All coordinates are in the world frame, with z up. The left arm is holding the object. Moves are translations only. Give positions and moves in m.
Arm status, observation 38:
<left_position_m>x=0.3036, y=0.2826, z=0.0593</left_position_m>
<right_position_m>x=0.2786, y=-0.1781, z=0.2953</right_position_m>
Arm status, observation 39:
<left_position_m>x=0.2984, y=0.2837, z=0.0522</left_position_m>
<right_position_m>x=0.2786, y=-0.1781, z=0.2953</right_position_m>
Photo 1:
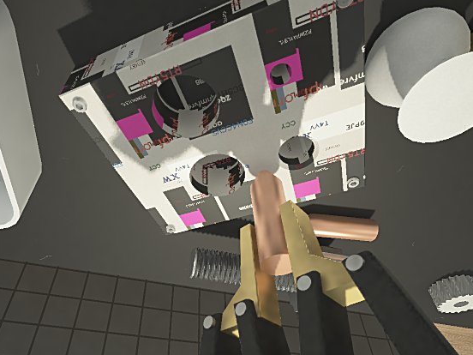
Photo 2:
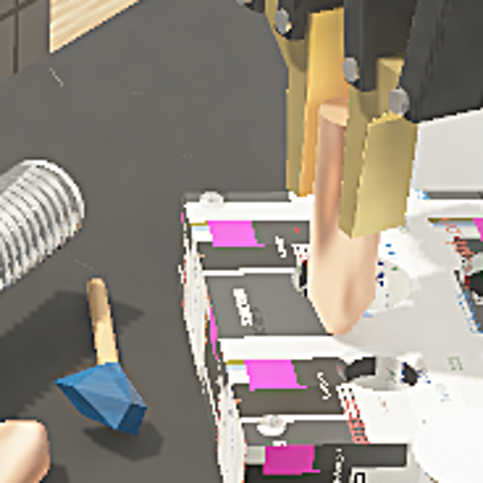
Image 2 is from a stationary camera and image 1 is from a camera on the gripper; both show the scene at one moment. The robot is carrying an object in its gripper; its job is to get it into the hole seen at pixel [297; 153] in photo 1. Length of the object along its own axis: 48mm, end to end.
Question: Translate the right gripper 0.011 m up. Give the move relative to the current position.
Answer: x=0.0000, y=0.0000, z=0.0110

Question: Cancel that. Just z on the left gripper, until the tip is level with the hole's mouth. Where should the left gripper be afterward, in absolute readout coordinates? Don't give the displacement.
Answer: x=0.2984, y=0.2837, z=0.0520
